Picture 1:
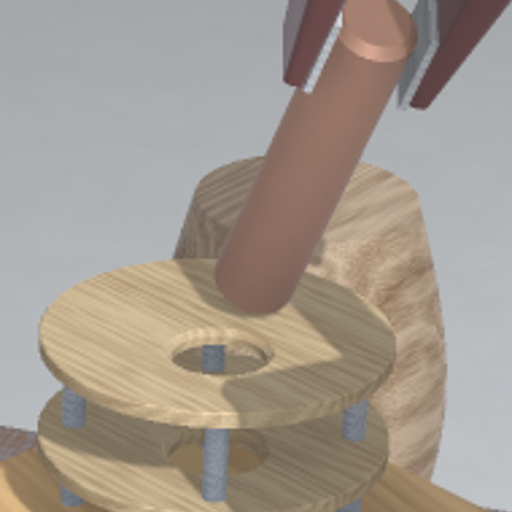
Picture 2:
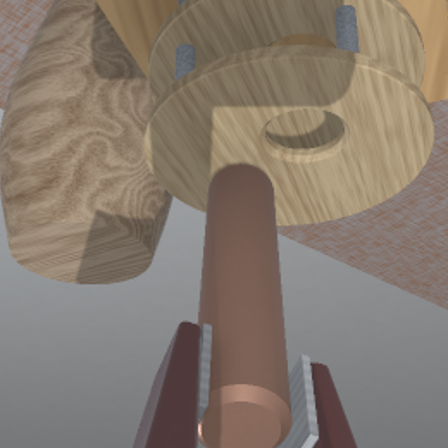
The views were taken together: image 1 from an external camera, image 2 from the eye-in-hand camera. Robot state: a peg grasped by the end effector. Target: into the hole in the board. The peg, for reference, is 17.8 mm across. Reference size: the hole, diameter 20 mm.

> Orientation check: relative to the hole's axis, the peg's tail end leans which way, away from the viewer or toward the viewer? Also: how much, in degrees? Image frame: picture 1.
Toward, 28 deg
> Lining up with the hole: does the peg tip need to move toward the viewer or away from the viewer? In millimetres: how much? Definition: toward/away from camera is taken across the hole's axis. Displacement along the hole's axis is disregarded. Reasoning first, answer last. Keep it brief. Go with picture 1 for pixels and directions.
Picture 1: tip at (251, 284), hole at (219, 351)
Picture 2: tip at (241, 190), hole at (304, 137)
Let g be the gap along the axis, d the offset away from picture 1's camera, and s the offset to the right in picture 1
s ≈ 6.1 mm
In picture 1 it looks 14.5 mm out along the axis: 0.9 g + 0.44 d = 14.5
In picture 2 it looks -17.8 mm across the axis (right is positive): -0.56 d - 0.83 s = -17.8
Solving: g = 5.0 mm, d = 22.7 mm
Final answer: Toward, 22.7 mm
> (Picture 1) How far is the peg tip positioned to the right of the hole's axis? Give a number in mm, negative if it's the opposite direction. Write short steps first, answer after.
Tip at (251, 284), hole at (219, 351)
Gap along the axis ≈ 4.9 mm
Pushed straight in, it lands at (250, 305)
Its miss has a component of 29.0 px to the right
Scale that way ≈ 4.74 px/mm
Offset = 29.0 / 4.74 = 6.1 mm
Final answer: 6.1
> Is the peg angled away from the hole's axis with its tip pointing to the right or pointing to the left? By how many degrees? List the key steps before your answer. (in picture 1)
Tip at (251, 284)
50 mm back along its center line: (319, 142)
If it were straight, that would be at (261, 66)
The difference has a component of 59.3 px to the right
At about 4.89 px/mm, that's 59.3 / 4.89 = 12.1 mm
Its tail end leans asin(12.1 / 50) = 14° that way, so its tip points to the left
Final answer: Left, 14 deg
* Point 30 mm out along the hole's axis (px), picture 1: (225, 219)
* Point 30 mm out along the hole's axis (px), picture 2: (309, 243)
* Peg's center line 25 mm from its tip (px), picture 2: (241, 238)
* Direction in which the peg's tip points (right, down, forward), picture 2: [0.00, -0.58, 0.82]
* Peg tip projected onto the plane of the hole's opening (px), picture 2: (241, 175)
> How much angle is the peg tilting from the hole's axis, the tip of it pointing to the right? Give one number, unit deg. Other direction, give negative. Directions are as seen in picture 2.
-1
